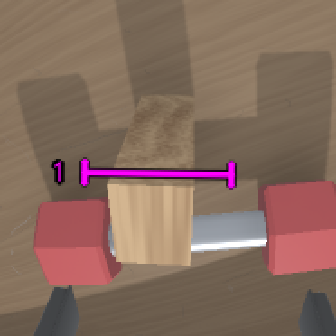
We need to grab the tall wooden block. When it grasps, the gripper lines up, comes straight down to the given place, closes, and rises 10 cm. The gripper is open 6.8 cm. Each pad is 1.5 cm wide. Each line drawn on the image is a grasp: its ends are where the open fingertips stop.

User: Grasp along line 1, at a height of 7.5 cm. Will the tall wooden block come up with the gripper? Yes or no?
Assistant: Yes
